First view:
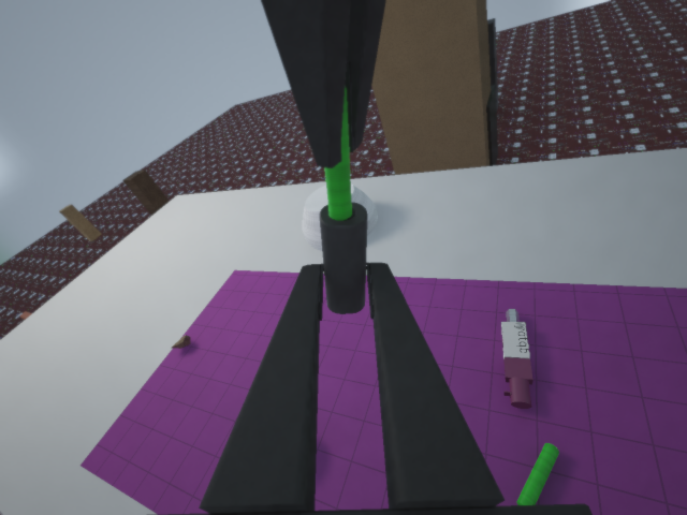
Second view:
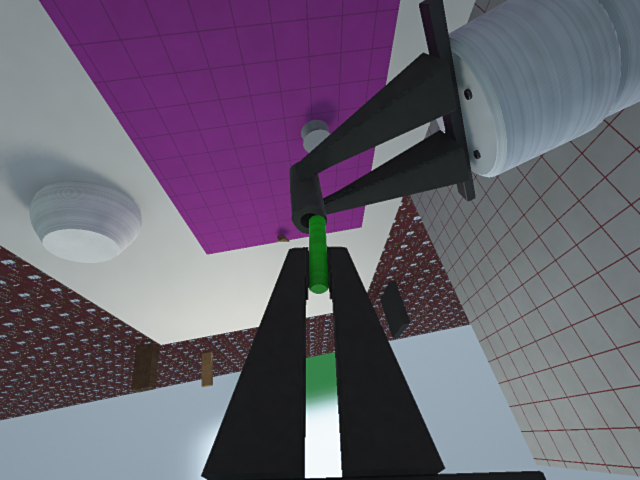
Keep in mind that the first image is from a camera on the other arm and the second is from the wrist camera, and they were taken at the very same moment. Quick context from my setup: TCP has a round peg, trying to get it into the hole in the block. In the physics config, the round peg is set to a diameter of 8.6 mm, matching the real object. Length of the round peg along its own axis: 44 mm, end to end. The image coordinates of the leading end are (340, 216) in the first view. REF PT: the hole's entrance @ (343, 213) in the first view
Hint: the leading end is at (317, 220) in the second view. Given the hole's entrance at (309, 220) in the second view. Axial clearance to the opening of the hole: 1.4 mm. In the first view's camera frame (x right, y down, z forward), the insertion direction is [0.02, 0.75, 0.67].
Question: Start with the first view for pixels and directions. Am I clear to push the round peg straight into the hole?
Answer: No. Swing the round peg's back end 5.9 degrees toward the viewer, pivoting on its leading end. Shift the round peg 1.0 mm to the right and 3.9 mm away from the viewer. Then push it straight in.
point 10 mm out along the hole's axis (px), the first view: (342, 190)
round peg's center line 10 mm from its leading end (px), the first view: (339, 191)
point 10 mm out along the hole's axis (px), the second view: (311, 232)
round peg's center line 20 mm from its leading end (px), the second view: (317, 248)
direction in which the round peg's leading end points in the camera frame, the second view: [-0.02, -0.70, 0.71]
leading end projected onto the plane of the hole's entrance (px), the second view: (316, 219)
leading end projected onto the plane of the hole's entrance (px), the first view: (340, 219)

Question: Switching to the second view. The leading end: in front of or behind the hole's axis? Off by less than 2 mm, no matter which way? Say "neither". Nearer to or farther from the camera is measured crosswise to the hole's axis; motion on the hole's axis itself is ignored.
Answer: neither
